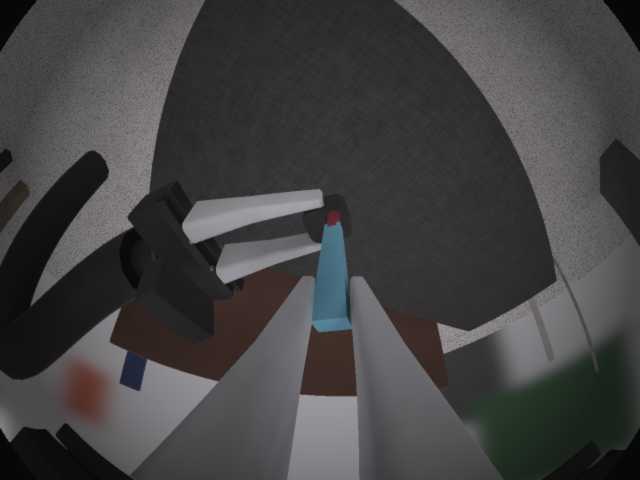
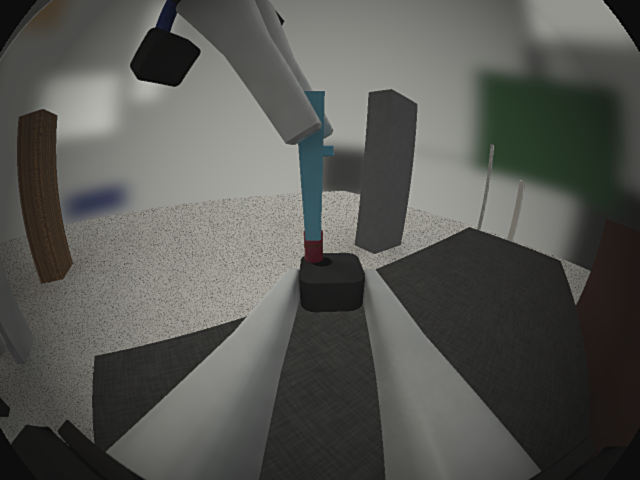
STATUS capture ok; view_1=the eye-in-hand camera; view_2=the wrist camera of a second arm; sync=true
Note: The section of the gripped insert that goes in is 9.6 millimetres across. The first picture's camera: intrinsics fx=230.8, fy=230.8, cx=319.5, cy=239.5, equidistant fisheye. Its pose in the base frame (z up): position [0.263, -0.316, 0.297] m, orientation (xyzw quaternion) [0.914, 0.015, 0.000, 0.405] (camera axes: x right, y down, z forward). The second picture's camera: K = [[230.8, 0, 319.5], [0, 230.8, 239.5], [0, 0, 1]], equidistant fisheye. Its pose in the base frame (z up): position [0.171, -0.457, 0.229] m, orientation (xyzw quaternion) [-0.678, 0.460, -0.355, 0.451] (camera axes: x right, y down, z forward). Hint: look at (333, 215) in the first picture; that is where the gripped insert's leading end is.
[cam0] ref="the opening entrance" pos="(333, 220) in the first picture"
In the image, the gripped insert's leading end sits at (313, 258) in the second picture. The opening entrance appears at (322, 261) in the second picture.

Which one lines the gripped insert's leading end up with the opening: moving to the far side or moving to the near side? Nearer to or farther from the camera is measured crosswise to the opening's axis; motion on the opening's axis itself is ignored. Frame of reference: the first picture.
far side

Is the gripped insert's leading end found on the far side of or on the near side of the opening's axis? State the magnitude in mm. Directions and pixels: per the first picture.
near side, 4 mm
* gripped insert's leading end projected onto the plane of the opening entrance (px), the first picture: (333, 215)
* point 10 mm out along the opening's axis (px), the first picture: (333, 229)
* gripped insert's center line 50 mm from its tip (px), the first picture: (333, 273)
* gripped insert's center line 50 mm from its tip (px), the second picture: (311, 159)
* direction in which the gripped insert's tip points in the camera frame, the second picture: [0.02, 0.93, 0.36]
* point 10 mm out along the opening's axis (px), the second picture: (321, 243)
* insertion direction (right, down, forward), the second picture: [0.02, 0.93, 0.36]
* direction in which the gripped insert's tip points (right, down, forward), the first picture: [0.05, -0.69, 0.72]
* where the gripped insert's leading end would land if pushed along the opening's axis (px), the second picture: (314, 260)
